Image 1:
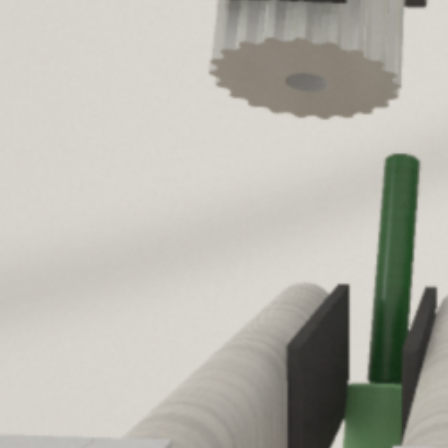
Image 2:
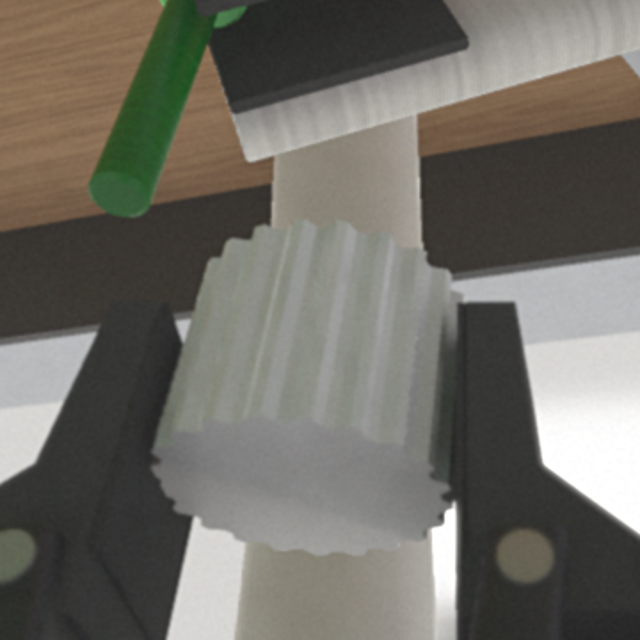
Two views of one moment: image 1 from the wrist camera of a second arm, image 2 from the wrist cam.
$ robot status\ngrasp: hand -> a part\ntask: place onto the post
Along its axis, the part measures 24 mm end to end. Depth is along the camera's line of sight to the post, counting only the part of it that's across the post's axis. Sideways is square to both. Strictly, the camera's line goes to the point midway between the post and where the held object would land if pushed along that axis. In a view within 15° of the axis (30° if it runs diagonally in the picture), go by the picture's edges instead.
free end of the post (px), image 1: (402, 157)
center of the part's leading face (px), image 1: (307, 83)
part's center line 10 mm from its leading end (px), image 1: (311, 29)
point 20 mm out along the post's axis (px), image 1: (410, 62)
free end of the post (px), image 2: (117, 198)
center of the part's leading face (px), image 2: (336, 308)
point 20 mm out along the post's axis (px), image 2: (62, 339)
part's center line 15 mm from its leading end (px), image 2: (315, 419)
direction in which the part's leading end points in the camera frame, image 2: [0.06, -0.78, 0.63]
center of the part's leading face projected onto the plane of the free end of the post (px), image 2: (341, 276)
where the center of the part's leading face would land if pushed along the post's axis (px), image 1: (304, 111)

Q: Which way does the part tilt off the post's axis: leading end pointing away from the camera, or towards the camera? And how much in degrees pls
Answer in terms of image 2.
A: 3 deg towards

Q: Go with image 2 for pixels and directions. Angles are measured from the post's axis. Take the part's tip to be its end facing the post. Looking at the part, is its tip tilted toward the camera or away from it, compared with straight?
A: toward

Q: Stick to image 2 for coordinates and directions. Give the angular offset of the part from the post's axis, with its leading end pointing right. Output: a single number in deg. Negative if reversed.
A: +1

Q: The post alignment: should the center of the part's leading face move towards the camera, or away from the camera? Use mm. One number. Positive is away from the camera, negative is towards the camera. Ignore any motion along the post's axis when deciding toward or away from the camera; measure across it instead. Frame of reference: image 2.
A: -3
